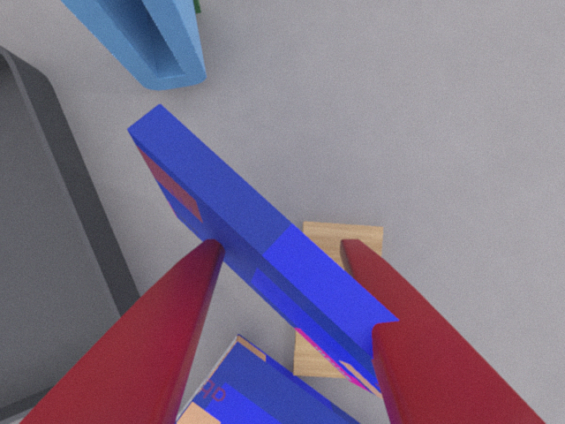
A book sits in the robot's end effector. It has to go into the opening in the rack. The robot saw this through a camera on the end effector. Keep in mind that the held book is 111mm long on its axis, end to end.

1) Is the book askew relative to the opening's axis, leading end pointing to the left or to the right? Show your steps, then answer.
Leading end at (169, 175)
50 mm back along its center line: (267, 266)
If it were straight, that would be at (193, 307)
The difference has a component of 76.1 px to the right
At about 2.76 px/mm, that's 76.1 / 2.76 = 27.6 mm
Its rear end leans asin(27.6 / 50) = 34° that way, so its leading end points to the left
=> left
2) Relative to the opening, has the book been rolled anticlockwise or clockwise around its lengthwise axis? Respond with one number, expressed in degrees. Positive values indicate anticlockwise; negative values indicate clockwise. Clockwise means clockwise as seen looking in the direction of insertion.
-13
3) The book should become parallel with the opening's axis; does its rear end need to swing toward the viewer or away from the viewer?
away
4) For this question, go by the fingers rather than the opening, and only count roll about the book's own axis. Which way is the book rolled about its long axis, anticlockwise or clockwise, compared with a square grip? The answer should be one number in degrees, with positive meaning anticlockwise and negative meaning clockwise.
-11
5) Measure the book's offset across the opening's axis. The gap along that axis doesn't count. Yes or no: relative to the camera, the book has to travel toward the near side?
Yes
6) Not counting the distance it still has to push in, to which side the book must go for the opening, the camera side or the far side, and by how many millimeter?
To the camera side, 3.4 mm.
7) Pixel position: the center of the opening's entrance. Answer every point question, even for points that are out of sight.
(140, 32)
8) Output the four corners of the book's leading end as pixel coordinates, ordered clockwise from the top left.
(127, 127), (157, 103), (192, 200), (176, 215)
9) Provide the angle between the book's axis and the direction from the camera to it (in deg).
67
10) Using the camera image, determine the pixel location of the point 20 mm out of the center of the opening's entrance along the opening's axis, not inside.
(150, 86)
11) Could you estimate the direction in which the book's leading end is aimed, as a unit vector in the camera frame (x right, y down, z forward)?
[-0.74, -0.67, 0.10]
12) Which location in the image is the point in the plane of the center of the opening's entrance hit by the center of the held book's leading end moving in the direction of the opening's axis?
(144, 37)
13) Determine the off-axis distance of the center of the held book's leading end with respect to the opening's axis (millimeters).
3.6
